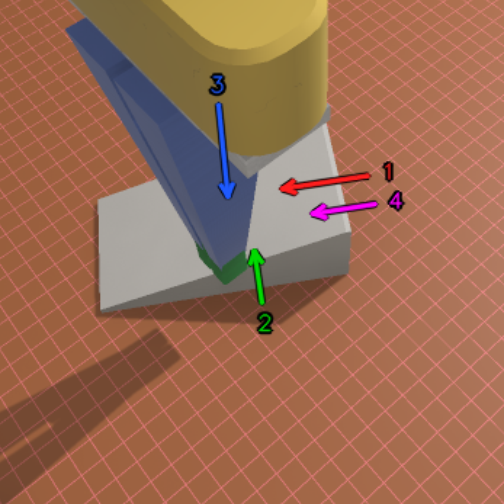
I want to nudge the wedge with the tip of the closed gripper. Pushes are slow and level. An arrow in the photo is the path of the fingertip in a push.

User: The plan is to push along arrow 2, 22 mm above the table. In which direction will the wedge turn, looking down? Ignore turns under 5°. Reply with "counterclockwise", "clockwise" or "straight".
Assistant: straight
